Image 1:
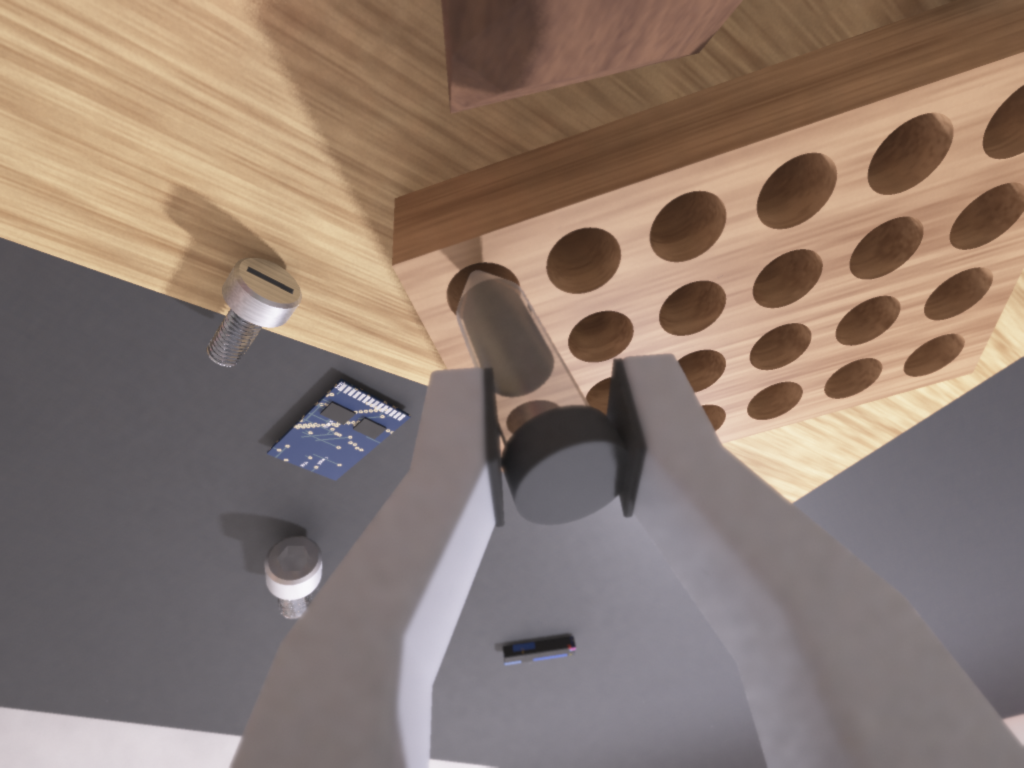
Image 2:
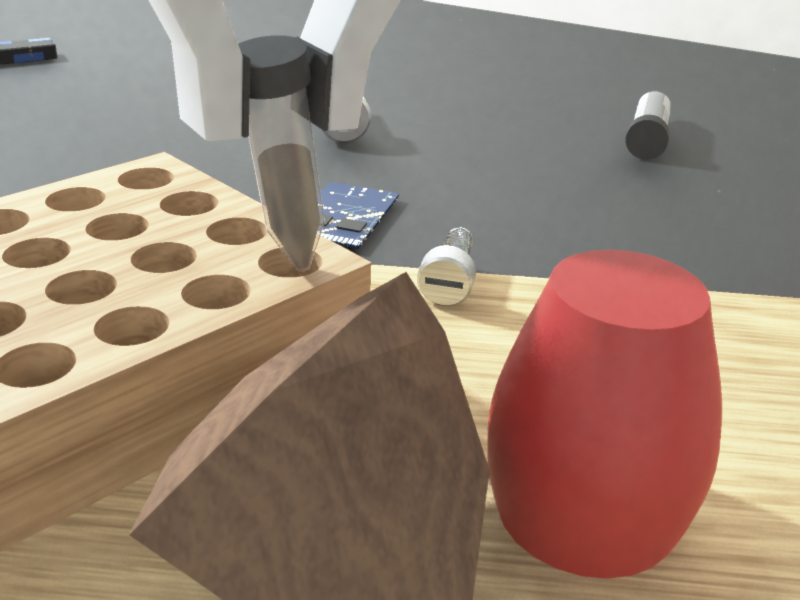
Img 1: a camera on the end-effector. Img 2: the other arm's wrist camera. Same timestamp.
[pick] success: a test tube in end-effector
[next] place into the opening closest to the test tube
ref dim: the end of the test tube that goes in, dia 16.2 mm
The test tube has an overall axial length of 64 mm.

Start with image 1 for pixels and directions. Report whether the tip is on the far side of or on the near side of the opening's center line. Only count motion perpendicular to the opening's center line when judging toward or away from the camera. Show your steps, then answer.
Image 1: tip at x=476, y=277, opening at x=484, y=294
Image 2: tip at x=302, y=267, opening at x=290, y=261
Let g be the gap along the axis, d the offset away from image 1's camera, and s the offset to the right in image 1
s ≈ -1.1 mm
In image 1 it looks -4.2 mm out along the axis: 0.58 g + 0.81 d + 0.01 s = -4.2
In image 2 it looks -1.7 mm out along the axis: 0.88 g + 0.43 d - 0.22 s = -1.7
Solving: g = 0.5 mm, d = -5.5 mm
Final answer: near side

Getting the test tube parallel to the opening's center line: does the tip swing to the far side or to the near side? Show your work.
If it were straight, the test tube would be seen about 34° from end-on
It's seen about 33° from end-on
Its back end leans 34 - 33 = 1° to the near side, so its tip points to the far side
Final answer: near side

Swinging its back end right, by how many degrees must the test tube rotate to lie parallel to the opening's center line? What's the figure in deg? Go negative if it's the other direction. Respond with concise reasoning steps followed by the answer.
Tip at x=476, y=277
50 mm back along its center line: x=545, y=422
If it were straight, that would be at x=502, y=438
The difference has a component of 44.7 px right
At about 5.75 px/mm, that's 44.7 / 5.75 = 7.8 mm
Its back end leans asin(7.8 / 50) = 9° that way, so its tip points left
Final answer: -9
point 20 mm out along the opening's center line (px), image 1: x=492, y=347
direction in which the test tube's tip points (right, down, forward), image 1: [-0.28, -0.64, 0.71]
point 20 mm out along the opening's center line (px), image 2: x=288, y=198
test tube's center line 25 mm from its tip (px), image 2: x=290, y=191
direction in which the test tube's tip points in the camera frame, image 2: [0.07, 0.79, 0.61]
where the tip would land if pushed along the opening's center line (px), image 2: x=302, y=268
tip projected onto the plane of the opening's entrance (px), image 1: x=476, y=276

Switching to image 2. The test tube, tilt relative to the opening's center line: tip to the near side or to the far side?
far side

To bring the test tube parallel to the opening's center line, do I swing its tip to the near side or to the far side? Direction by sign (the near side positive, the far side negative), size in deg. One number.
6
